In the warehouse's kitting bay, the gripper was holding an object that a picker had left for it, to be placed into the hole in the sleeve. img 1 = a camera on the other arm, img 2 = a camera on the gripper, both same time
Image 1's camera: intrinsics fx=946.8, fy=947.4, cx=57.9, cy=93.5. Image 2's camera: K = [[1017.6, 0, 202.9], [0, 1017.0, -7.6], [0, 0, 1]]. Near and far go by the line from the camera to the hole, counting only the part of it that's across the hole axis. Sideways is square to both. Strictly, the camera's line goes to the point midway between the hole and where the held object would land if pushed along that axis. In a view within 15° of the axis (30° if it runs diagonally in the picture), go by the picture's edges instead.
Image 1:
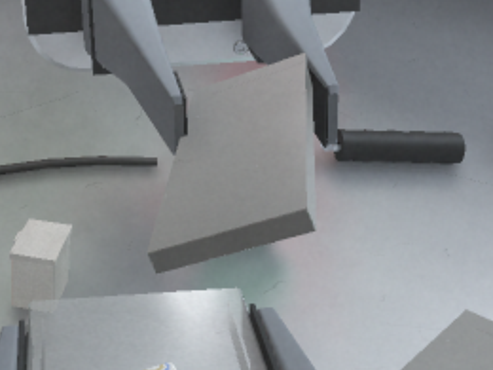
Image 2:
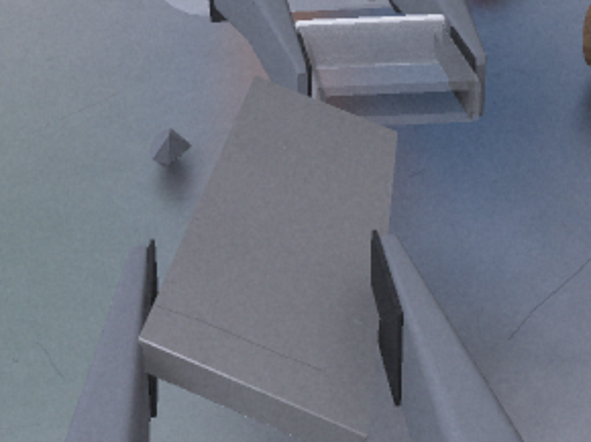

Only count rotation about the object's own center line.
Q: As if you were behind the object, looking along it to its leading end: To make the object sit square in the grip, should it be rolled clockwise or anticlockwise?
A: Anticlockwise

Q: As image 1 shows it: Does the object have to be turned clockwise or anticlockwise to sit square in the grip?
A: Clockwise

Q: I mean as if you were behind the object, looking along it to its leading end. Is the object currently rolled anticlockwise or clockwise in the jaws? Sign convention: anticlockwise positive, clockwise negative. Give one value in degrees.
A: -21

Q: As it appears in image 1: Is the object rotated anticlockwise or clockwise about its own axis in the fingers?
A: Anticlockwise
